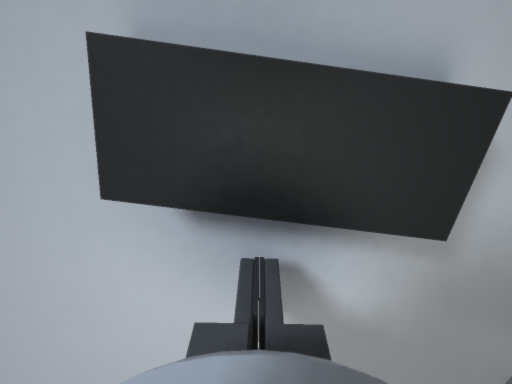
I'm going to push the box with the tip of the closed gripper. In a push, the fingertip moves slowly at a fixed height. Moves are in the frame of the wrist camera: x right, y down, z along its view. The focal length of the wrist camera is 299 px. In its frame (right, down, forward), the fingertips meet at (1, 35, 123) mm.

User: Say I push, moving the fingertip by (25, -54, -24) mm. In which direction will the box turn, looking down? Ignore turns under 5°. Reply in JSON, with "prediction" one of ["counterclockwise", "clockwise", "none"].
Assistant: {"prediction": "counterclockwise"}
